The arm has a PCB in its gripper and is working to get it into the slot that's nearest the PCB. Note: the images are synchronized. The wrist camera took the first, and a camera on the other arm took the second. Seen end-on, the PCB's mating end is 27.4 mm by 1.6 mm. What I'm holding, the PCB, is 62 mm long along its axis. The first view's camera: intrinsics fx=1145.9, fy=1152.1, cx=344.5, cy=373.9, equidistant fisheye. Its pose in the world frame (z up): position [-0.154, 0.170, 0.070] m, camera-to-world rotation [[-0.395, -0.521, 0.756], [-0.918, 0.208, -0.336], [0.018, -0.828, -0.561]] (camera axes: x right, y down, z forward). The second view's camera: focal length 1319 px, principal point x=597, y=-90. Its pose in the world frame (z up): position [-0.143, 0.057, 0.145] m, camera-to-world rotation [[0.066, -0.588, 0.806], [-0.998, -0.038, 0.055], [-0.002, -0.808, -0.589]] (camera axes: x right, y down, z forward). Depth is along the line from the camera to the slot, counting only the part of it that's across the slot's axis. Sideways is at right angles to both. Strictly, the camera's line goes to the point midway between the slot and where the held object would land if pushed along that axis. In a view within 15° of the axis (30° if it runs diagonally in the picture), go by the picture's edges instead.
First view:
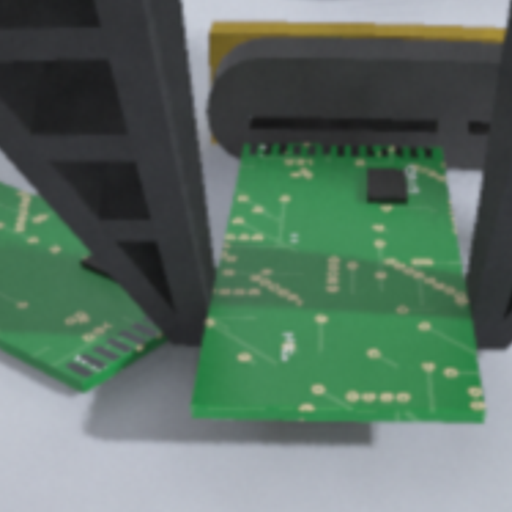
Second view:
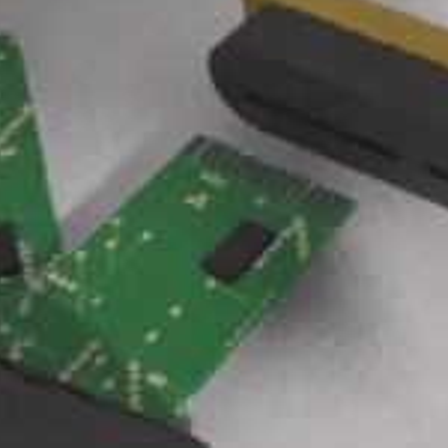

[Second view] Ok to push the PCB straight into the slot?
Yes. It's lined up and straight, so guide it straight in.
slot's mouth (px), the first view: x=343, y=124
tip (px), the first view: x=342, y=150
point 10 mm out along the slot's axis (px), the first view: x=342, y=151
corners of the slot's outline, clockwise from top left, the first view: x=248, y=116, x=438, y=120, x=437, y=133, x=248, y=129
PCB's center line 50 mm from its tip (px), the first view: x=339, y=344
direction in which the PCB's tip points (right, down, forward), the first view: [0.01, -0.56, 0.83]
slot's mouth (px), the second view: x=318, y=124
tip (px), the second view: x=276, y=169
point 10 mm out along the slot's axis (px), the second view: x=274, y=170
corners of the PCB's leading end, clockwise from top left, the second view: x=199, y=132, x=356, y=199, x=357, y=207, x=201, y=140
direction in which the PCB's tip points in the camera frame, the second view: [0.46, -0.52, 0.72]
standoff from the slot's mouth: 9.7 mm
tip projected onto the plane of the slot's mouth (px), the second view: x=318, y=124
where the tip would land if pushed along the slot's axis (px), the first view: x=343, y=124
